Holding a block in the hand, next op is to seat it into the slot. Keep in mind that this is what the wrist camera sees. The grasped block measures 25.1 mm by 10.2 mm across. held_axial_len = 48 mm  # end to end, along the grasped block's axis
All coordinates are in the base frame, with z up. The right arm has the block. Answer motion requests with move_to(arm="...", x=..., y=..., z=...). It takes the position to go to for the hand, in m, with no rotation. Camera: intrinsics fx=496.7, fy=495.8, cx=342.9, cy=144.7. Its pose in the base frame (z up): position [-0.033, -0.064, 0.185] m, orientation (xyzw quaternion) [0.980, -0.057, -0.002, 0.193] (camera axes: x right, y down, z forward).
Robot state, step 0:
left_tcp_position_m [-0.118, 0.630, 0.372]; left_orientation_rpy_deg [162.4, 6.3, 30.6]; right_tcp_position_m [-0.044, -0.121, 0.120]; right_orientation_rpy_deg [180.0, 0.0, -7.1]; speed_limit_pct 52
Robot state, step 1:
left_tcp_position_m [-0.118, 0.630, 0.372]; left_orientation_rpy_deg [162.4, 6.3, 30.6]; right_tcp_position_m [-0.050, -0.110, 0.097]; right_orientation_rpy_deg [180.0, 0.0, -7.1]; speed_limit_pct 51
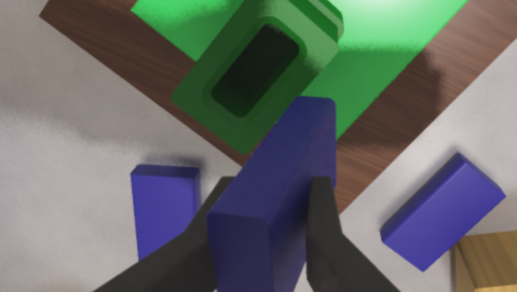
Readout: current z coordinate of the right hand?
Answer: 0.097

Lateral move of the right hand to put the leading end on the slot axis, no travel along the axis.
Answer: move_to(arm="right", x=-0.065, y=-0.094, z=0.097)

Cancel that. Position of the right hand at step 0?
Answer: [-0.044, -0.121, 0.120]

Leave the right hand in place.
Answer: move_to(arm="right", x=-0.050, y=-0.110, z=0.097)

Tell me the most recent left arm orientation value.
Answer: [162.4, 6.3, 30.6]
